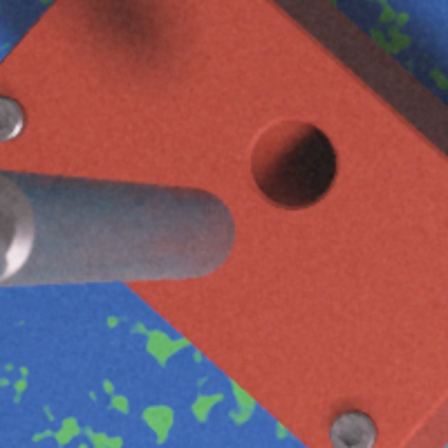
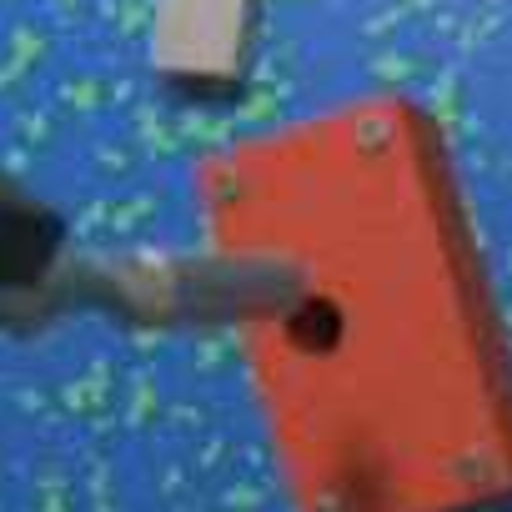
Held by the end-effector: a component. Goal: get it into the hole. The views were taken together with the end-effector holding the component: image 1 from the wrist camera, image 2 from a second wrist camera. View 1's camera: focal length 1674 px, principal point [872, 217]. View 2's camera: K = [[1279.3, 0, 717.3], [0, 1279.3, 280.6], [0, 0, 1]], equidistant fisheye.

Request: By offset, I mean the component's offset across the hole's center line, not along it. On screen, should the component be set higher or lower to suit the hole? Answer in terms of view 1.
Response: higher
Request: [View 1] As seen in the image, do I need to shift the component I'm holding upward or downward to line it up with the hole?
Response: upward
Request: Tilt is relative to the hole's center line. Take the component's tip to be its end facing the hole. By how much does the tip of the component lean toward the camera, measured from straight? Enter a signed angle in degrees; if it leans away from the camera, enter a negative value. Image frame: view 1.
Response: -2°
